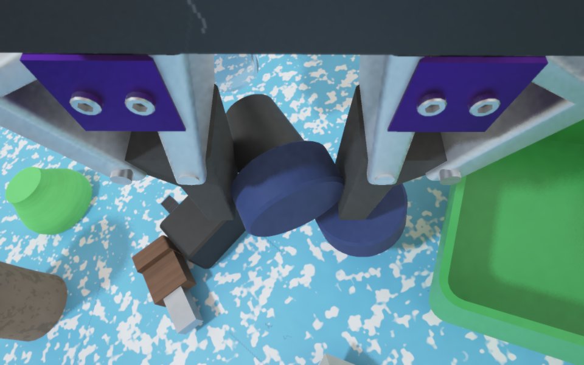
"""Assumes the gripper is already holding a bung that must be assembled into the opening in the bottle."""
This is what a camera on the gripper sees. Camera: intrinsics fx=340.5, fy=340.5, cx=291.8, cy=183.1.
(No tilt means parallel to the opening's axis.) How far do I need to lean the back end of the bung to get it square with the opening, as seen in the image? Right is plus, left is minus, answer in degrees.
-18°
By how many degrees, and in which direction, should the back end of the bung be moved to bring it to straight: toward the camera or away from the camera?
2°, away from the camera
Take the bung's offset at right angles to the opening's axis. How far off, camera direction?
1.1 mm too close to the camera.
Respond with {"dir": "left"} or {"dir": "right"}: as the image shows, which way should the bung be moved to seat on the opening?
{"dir": "left"}
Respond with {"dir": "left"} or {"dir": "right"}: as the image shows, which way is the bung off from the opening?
{"dir": "right"}
